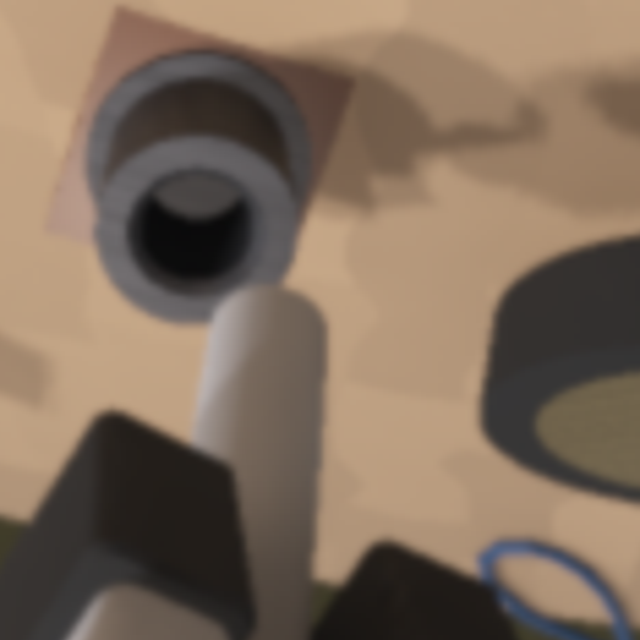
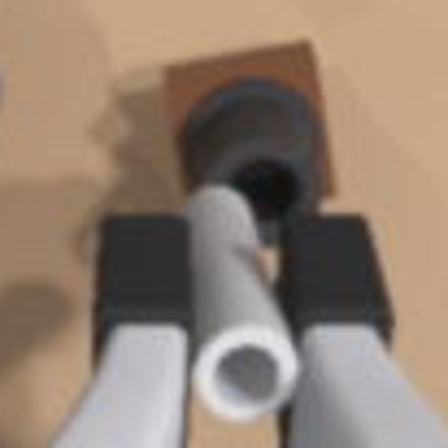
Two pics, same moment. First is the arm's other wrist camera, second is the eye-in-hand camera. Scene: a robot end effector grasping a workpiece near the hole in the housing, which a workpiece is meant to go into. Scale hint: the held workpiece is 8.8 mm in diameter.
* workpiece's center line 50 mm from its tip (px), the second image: [243, 357]
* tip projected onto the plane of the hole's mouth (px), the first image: [265, 282]
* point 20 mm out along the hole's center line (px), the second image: [275, 262]
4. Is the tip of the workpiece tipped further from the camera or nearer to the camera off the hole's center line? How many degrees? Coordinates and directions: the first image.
nearer, 9 deg
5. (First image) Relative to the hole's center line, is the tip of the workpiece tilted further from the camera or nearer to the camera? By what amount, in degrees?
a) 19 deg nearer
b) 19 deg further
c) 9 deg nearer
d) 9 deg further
c
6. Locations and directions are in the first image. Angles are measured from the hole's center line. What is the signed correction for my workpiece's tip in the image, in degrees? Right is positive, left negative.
-5°
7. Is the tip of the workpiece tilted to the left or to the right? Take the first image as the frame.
The tip is tilted to the right.
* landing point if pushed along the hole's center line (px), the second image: [211, 188]
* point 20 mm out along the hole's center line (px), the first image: [194, 337]
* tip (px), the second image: [214, 220]
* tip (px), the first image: [269, 335]
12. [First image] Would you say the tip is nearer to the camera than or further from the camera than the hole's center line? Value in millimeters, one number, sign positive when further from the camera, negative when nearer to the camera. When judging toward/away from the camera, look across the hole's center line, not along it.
4.4
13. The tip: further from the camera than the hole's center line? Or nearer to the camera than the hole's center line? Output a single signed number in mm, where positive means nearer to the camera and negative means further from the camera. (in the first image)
-4.4
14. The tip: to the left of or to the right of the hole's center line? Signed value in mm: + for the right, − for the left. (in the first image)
5.3
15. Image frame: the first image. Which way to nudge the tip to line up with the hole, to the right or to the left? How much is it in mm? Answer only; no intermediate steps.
left, 5.3 mm
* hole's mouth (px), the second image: [262, 195]
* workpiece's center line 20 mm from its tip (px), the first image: [249, 501]
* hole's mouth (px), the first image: [196, 233]
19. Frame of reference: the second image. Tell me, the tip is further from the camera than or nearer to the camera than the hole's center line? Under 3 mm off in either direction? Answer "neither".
neither
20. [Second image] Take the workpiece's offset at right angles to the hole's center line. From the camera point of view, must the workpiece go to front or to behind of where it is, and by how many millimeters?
To behind, 2.2 mm
